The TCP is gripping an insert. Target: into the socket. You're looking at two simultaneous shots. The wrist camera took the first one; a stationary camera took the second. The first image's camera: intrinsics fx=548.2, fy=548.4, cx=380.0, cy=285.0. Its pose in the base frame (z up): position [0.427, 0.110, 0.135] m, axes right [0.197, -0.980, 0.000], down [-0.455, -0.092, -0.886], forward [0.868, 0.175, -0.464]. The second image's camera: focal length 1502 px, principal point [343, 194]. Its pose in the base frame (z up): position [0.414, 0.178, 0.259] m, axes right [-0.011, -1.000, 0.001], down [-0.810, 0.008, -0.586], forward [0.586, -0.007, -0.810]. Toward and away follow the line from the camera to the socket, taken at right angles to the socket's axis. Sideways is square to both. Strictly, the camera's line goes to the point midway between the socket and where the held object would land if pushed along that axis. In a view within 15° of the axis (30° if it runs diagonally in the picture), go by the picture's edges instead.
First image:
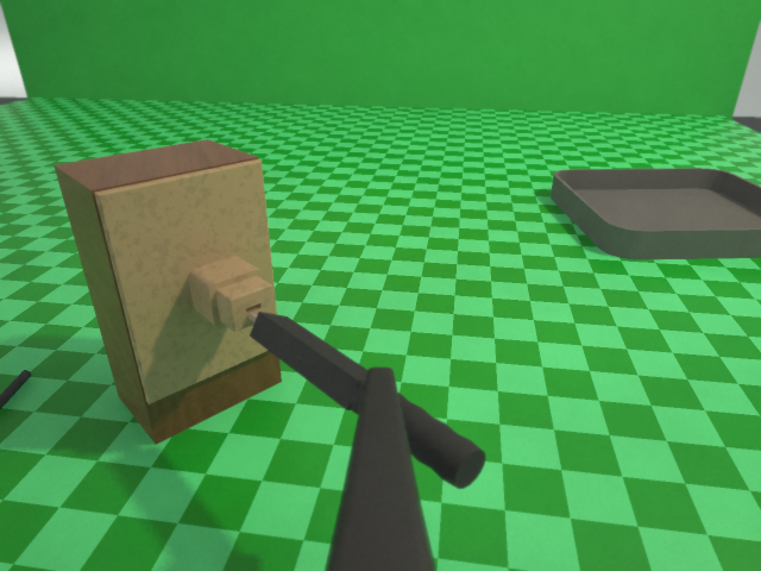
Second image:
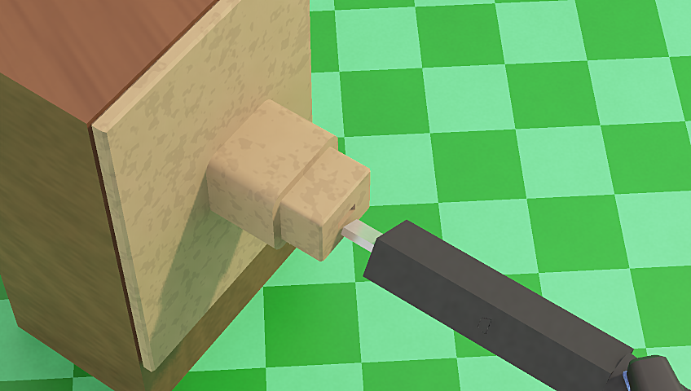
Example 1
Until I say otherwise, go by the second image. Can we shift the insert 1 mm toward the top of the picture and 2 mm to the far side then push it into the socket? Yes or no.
No. That move goes the wrong way. Roll the insert 30 deg counterclockwise, as seen from its tail end. Shift the insert 1 mm toward the top of the picture and 2 mm to the near side. Then push it straight in.
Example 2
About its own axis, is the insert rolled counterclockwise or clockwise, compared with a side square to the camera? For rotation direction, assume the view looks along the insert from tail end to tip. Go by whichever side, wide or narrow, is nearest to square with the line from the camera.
counterclockwise
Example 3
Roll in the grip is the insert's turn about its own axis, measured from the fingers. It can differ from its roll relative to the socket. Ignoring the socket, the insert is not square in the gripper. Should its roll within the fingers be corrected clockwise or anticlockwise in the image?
Anticlockwise
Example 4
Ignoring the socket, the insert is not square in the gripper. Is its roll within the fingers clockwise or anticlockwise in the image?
Clockwise
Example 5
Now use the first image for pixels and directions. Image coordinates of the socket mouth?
[253, 308]
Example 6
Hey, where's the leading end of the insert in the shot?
[255, 316]
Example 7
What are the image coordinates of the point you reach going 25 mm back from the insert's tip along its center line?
[304, 351]
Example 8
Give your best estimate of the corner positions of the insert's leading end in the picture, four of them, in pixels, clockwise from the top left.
[249, 313], [262, 315], [260, 319], [248, 317]
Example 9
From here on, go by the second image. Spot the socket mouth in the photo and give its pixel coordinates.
[346, 216]
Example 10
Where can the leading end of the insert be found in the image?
[348, 226]
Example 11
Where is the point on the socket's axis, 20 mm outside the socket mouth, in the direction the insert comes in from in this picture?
[446, 274]
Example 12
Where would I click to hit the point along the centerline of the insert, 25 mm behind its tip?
[474, 299]
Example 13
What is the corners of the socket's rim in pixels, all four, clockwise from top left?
[355, 203], [355, 209], [338, 229], [338, 223]
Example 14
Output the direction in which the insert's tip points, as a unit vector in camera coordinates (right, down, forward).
[-0.82, -0.47, 0.34]
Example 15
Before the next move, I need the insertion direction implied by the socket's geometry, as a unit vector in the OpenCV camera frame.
[-0.82, -0.47, 0.34]
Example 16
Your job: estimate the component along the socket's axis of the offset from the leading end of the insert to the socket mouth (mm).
0
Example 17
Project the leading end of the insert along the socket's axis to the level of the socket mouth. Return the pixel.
[346, 225]
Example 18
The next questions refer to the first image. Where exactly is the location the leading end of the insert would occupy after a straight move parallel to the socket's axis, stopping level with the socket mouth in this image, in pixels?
[254, 315]
